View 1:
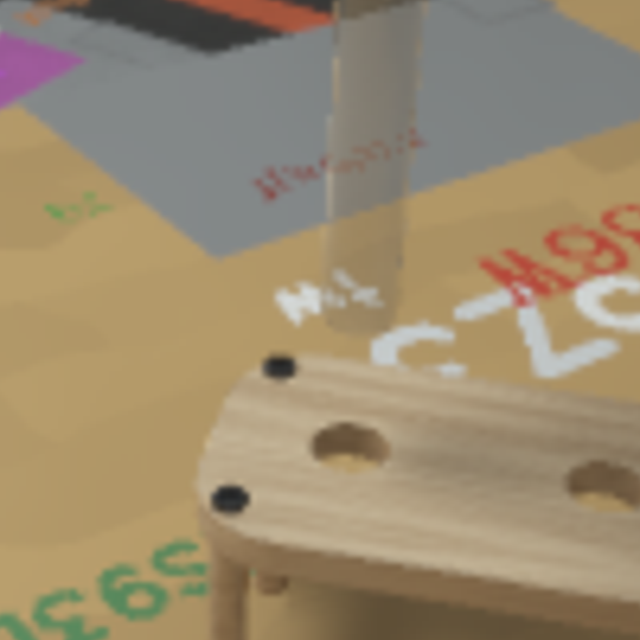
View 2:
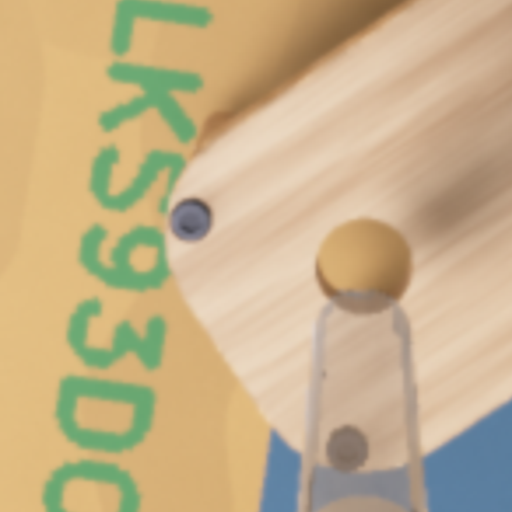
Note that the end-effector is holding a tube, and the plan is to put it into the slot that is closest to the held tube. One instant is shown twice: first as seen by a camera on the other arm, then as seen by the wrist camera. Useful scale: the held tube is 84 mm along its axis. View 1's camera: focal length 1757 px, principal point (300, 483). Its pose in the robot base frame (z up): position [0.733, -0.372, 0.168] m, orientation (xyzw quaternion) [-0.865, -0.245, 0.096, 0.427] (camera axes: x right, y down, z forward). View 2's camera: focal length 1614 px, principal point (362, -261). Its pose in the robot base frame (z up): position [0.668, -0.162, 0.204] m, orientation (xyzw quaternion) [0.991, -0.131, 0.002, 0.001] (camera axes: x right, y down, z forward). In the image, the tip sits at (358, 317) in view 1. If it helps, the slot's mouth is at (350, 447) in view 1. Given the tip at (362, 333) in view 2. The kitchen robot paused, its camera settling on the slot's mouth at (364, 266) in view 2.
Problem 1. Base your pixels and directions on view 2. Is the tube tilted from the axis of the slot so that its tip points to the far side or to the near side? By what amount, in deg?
0 degrees

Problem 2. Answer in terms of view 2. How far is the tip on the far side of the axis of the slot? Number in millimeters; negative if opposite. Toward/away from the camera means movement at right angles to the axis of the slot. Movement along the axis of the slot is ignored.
0

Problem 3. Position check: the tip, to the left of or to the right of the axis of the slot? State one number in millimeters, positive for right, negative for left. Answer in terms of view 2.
0

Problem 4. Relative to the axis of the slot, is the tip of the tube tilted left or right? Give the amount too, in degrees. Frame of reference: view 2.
0 degrees
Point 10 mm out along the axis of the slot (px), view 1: (355, 381)
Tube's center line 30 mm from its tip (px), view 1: (375, 79)
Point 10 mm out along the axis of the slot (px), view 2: (364, 300)
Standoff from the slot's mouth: 19 mm
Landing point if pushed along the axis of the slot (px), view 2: (361, 266)
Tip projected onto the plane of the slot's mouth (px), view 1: (348, 446)
